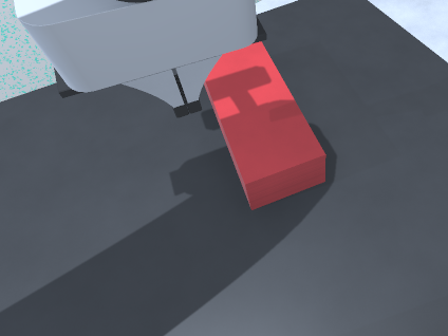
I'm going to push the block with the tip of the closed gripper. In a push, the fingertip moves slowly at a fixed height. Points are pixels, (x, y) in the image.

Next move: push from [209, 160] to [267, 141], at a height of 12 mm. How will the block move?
It slides, and turns counterclockwise by about 25° (seen from above).
